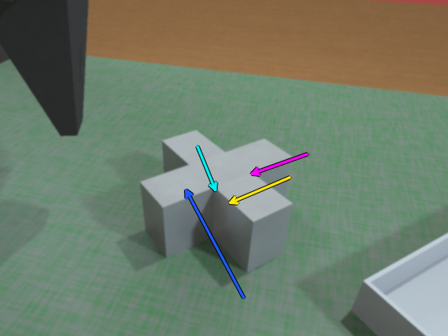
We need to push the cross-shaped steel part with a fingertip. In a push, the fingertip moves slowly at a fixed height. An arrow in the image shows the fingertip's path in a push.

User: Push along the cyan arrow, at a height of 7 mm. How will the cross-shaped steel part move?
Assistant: It slides, and turns counterclockwise by about 5° (seen from above).
